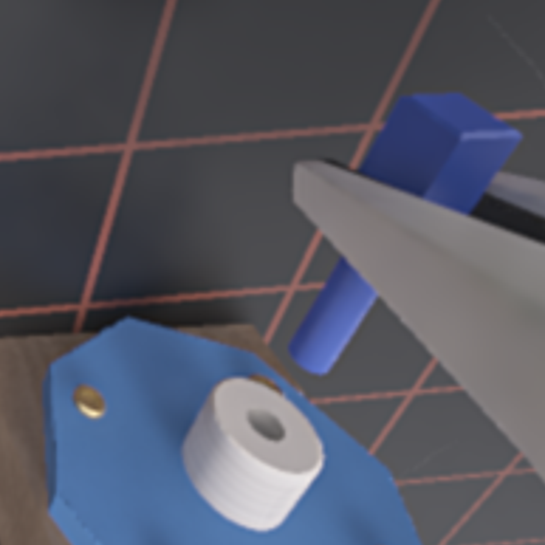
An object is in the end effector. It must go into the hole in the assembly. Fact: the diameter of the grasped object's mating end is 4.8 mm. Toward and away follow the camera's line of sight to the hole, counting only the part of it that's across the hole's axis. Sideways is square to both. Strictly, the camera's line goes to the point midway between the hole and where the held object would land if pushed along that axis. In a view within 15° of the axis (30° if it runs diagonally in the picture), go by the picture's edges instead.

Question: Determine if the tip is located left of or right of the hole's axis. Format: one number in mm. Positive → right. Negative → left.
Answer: 0.0

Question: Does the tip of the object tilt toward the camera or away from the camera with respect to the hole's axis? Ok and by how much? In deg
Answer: 0 deg
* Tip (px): (306,359)
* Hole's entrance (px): (265,423)
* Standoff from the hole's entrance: 16.9 mm
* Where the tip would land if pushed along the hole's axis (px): (265,423)
